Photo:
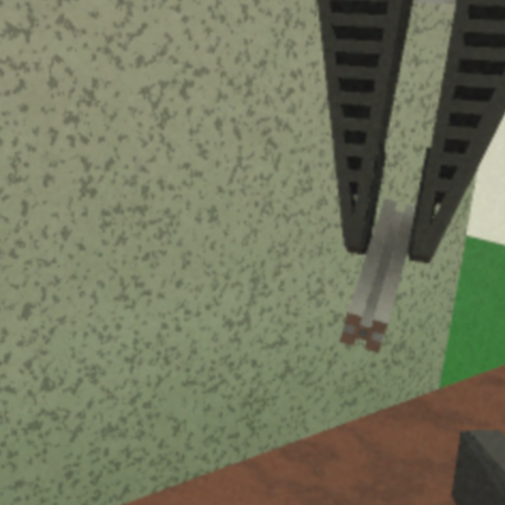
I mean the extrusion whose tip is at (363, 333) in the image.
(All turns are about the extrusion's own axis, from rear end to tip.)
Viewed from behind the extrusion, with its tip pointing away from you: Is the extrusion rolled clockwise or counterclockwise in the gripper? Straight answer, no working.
counterclockwise
